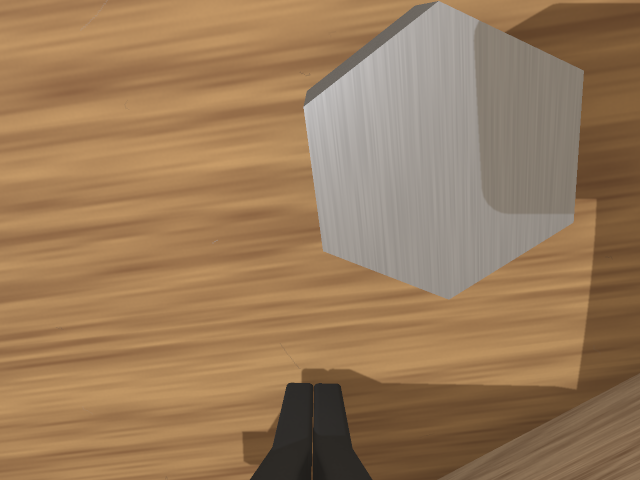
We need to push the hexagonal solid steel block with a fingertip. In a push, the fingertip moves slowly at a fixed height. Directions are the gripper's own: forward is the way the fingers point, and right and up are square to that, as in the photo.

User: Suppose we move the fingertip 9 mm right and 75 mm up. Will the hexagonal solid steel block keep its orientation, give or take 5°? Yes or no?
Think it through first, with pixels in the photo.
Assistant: The push goes from [313, 411] to [358, 145].
In the photo, it goes mostly up.
The center of mass is at [432, 152]. Projected to the push's height, it's at [429, 149].
The push's line passes left of the center of mass.
Pushing up, left of the center of mass, turns it clockwise.
Answer: No

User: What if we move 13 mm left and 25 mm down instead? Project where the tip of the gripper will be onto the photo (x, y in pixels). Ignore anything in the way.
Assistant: [266, 478]
